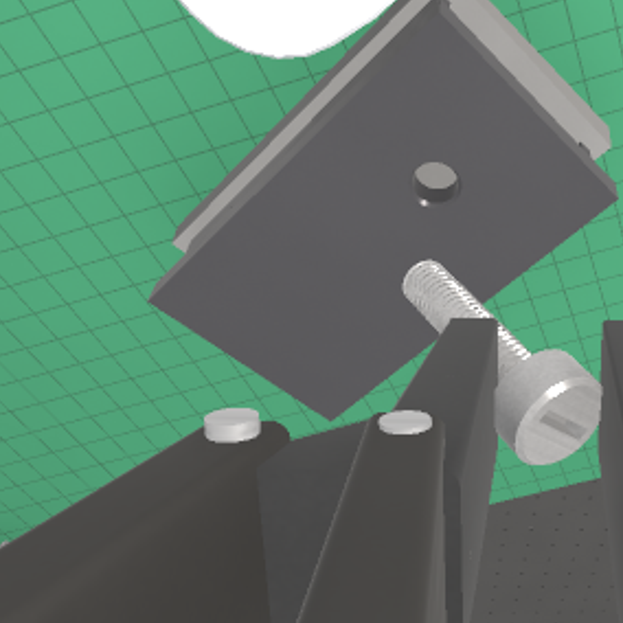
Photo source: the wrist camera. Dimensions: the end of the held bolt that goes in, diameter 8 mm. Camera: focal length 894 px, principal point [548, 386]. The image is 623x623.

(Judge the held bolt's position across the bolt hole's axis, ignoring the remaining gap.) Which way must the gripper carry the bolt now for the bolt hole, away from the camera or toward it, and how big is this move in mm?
Away from the camera, 3.3 mm.

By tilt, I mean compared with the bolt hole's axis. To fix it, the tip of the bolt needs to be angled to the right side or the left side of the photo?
It needs to be angled to the right side.

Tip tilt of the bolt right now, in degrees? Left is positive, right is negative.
+32°

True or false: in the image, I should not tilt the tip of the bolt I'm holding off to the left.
True
